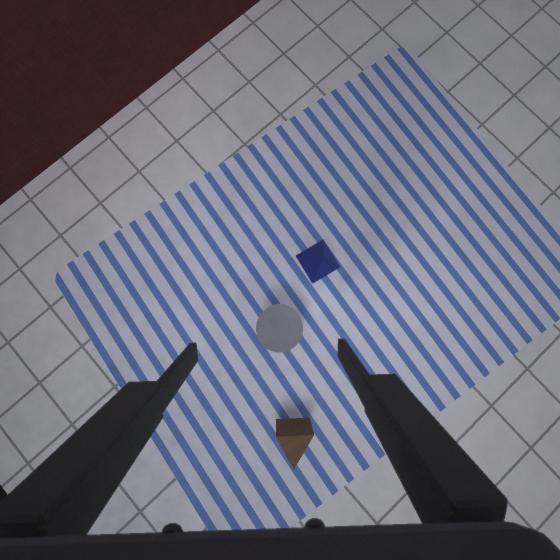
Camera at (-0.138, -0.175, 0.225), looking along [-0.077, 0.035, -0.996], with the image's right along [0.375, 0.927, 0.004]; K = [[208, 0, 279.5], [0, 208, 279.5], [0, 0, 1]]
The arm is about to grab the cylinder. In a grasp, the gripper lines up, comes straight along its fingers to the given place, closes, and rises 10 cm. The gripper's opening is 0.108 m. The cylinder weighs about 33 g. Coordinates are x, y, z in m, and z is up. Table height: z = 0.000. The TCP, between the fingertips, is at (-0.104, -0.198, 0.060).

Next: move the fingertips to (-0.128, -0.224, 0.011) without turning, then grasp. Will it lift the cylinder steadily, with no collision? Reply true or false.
false

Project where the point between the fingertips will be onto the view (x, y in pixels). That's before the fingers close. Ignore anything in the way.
(238, 325)

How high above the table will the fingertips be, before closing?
0.011 m

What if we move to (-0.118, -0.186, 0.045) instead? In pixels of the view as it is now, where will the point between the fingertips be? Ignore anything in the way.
(276, 323)

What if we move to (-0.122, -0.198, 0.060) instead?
(259, 328)
